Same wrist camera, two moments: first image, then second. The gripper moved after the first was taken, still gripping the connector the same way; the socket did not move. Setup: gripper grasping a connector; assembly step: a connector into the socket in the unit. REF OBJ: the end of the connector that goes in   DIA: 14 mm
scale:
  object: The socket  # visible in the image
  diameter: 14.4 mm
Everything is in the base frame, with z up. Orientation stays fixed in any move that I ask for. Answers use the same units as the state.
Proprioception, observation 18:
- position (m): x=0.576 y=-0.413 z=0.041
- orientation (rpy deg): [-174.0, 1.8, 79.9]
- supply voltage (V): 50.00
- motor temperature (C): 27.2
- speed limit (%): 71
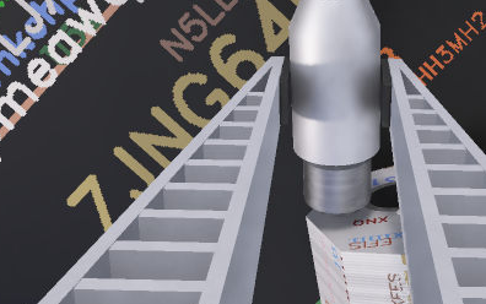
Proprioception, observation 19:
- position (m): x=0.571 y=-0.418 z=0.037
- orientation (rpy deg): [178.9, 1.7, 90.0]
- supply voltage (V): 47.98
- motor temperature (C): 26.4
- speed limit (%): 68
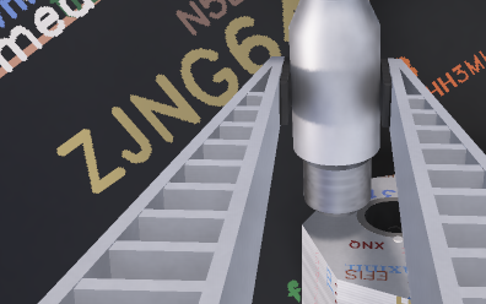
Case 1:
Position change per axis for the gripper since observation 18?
x=-0.005 y=-0.005 z=-0.004

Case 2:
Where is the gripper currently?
x=0.571 y=-0.418 z=0.037

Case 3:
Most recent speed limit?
68%

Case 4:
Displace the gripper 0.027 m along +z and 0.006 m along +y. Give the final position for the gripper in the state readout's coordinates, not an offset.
x=0.571 y=-0.412 z=0.064
